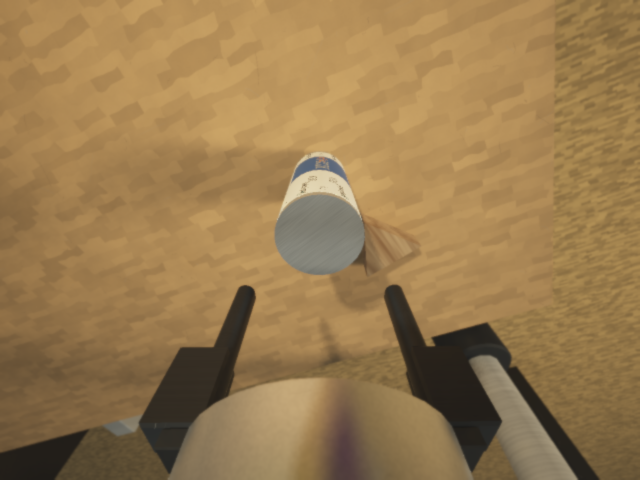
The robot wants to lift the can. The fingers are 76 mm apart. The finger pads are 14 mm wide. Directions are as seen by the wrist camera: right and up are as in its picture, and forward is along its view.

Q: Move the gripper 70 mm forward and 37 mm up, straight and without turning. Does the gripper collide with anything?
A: No.
